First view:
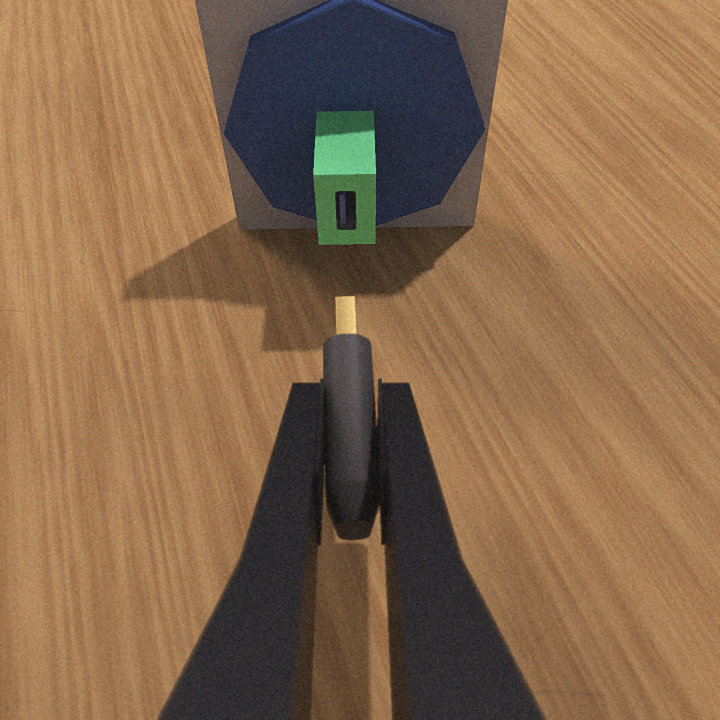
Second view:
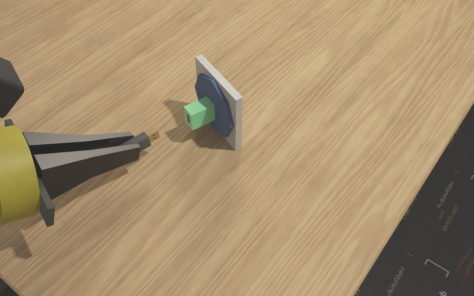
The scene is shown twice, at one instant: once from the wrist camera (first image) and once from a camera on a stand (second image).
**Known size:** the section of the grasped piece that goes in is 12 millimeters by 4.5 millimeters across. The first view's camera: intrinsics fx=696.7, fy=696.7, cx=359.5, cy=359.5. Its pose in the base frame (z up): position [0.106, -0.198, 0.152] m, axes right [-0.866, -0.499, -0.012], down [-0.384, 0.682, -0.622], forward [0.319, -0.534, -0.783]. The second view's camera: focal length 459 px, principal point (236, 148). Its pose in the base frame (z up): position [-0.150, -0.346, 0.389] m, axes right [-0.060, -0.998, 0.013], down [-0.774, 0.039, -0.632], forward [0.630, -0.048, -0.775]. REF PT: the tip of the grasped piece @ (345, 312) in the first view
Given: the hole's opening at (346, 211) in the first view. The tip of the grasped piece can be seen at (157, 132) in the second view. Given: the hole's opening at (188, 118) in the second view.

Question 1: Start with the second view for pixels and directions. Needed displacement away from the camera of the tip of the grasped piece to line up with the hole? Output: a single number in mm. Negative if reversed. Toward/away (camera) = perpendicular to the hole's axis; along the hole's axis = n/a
0.2
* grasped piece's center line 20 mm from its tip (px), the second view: (140, 142)
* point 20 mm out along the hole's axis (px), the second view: (171, 126)
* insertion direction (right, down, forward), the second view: [0.83, -0.43, 0.36]
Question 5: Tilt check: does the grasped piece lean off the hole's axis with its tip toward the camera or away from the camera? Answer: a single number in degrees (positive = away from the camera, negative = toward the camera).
-3
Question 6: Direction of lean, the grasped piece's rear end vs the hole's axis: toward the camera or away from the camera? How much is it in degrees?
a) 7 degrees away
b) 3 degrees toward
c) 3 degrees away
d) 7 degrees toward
c
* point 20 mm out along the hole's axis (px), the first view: (345, 264)
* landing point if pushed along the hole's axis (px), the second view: (188, 118)
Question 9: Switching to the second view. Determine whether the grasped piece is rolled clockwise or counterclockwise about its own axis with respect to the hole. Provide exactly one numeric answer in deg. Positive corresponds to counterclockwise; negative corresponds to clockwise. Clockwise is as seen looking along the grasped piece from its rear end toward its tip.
-1
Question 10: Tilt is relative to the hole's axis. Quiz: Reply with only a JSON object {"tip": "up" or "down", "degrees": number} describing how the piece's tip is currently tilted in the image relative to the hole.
{"tip": "up", "degrees": 5}
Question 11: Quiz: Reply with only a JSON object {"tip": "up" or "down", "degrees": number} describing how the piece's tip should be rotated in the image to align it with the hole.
{"tip": "down", "degrees": 5}
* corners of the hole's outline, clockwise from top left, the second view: (186, 112), (189, 116), (189, 124), (187, 121)
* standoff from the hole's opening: 35.8 mm
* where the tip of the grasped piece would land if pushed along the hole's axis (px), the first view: (345, 210)
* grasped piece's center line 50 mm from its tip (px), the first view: (354, 524)
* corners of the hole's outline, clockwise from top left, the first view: (334, 191), (355, 190), (356, 229), (336, 230)
